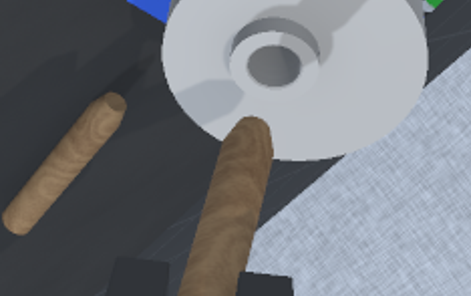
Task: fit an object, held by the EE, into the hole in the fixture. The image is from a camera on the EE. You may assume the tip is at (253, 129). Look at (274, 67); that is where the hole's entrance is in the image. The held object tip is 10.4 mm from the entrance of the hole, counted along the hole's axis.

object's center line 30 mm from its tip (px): (216, 267)
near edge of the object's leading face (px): (254, 116)
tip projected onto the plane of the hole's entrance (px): (257, 88)
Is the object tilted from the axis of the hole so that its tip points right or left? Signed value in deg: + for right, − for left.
6
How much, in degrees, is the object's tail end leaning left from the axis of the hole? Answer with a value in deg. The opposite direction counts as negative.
6
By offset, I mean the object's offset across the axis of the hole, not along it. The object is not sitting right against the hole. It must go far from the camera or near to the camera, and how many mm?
Near to the camera, by 4.7 mm.
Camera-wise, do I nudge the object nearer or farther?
nearer
